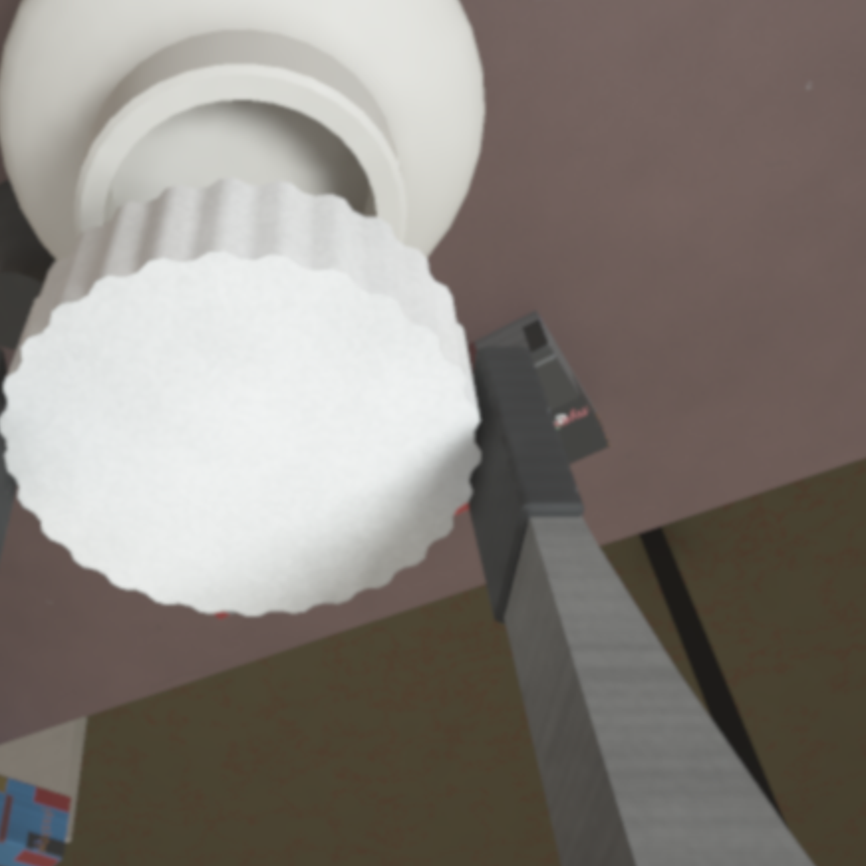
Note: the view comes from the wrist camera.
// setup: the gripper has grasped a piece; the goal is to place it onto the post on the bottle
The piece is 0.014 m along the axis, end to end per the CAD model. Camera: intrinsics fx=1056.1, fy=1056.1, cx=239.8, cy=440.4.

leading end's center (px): [244, 378]
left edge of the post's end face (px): [81, 231]
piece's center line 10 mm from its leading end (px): [239, 434]
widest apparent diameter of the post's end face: 320 px
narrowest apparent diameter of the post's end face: 283 px
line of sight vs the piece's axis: 38°
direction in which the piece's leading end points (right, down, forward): [0.06, -0.65, 0.75]
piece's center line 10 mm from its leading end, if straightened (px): [245, 435]
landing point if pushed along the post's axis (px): [244, 237]

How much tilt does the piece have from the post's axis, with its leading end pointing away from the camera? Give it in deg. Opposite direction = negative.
0

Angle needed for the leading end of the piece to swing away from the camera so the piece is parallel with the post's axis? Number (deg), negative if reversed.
0

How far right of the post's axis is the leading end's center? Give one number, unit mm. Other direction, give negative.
0.5

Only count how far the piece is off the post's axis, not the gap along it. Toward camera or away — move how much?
1.0 mm toward the camera.

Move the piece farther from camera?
No

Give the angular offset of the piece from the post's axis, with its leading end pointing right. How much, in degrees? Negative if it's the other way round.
3

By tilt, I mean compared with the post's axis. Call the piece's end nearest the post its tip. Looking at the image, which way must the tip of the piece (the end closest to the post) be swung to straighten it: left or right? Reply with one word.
left
